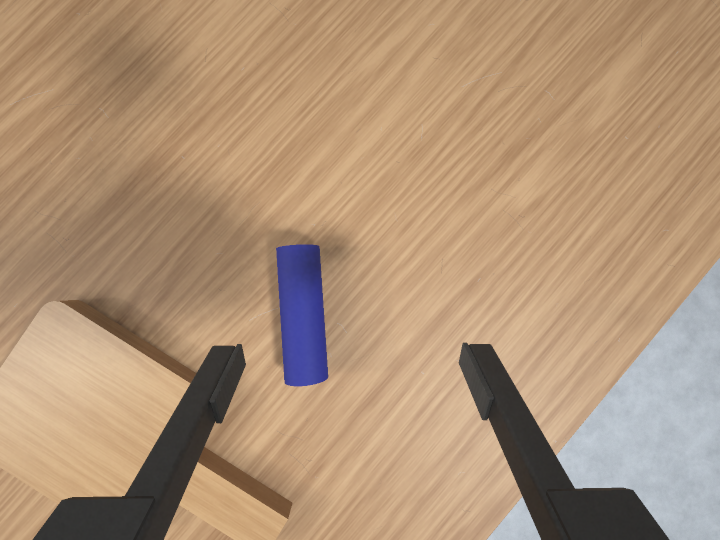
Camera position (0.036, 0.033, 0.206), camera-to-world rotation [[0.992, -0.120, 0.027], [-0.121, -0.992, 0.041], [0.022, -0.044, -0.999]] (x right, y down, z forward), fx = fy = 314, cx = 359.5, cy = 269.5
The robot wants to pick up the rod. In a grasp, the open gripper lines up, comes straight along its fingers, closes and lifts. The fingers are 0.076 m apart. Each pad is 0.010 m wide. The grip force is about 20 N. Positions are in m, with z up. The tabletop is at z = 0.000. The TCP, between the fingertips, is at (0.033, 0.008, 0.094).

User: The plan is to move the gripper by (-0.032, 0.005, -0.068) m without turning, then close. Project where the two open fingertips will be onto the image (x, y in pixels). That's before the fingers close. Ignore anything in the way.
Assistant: (227, 324) and (362, 324)

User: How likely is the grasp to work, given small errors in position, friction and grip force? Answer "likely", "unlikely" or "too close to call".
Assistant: unlikely

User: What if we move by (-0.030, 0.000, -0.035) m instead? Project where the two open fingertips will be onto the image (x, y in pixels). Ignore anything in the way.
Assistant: (204, 345) and (370, 344)

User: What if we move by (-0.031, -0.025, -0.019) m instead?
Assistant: (190, 415) and (378, 412)
